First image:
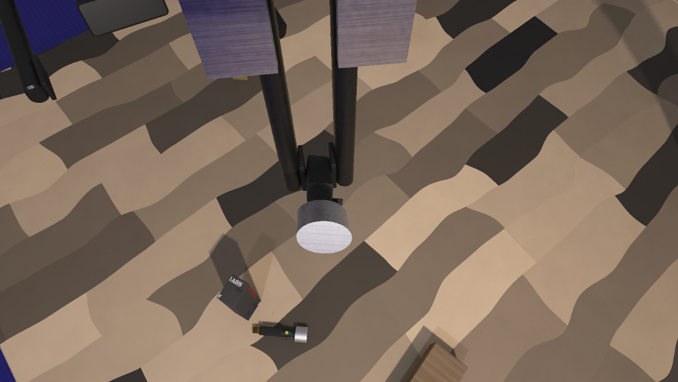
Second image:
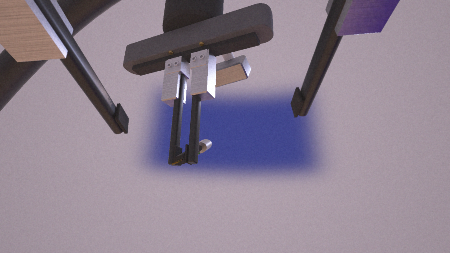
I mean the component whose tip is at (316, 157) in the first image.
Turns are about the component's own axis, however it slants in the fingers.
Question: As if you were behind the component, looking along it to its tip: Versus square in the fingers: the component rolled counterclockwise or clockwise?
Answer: clockwise
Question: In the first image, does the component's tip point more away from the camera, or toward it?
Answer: away
